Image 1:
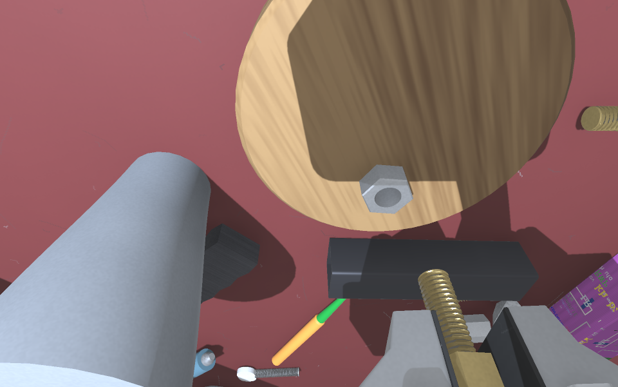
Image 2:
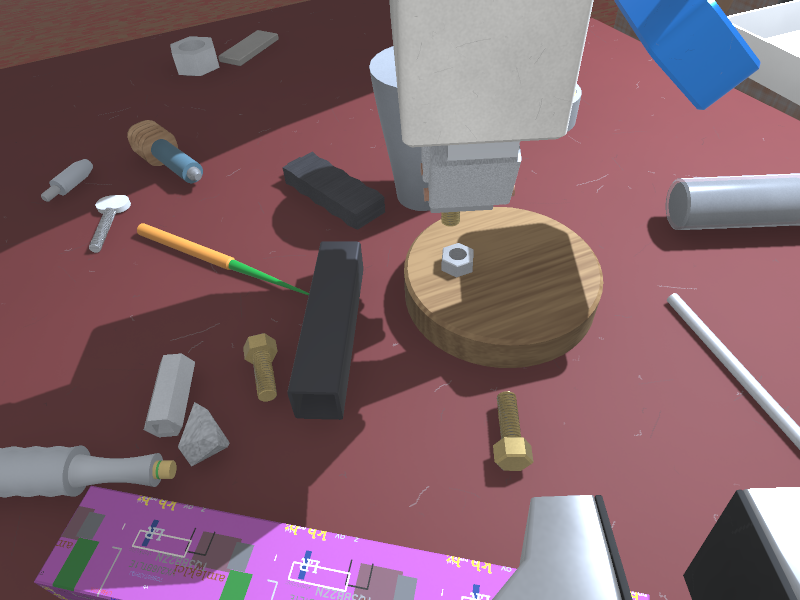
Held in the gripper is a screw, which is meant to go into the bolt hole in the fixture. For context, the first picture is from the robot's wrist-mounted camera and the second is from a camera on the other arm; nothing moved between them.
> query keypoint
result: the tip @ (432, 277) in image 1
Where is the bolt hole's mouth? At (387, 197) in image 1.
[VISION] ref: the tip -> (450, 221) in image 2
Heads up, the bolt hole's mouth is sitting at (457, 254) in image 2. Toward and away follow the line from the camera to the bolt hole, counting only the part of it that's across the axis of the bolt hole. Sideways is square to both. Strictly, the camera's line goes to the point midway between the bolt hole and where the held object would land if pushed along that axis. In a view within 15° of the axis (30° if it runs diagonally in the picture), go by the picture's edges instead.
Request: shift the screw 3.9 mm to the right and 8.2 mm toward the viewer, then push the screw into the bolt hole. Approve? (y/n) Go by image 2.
No. That move goes the wrong way. Move the screw 3.9 mm to the right and 8.2 mm away from the viewer. Then guide it straight in.
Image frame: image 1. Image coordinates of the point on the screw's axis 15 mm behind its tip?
(450, 332)
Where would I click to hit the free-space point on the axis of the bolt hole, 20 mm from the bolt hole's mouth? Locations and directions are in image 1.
(401, 248)
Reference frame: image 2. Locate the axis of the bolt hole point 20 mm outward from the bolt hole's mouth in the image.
(459, 220)
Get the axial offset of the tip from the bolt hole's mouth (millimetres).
26.0
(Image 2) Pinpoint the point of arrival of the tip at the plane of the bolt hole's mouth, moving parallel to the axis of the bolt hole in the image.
(448, 265)
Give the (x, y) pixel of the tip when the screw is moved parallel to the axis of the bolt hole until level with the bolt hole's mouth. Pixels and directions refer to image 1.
(410, 208)
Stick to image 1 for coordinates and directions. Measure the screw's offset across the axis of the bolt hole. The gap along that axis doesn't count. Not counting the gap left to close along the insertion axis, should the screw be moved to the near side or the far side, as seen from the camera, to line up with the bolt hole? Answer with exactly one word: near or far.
near
